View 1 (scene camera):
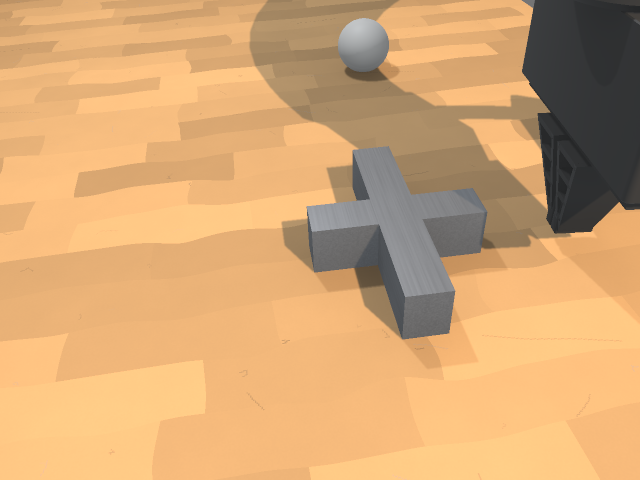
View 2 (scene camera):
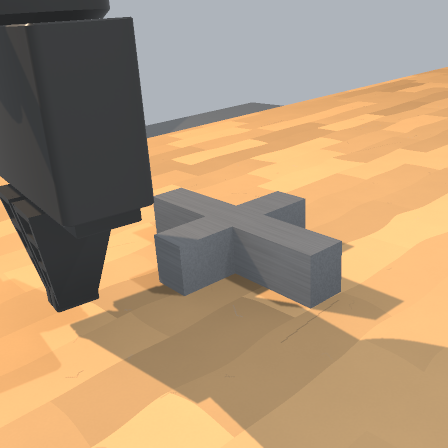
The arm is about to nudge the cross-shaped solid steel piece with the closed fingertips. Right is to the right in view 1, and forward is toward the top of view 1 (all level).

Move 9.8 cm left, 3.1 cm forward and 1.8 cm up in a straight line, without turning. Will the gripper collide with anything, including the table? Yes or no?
Yes
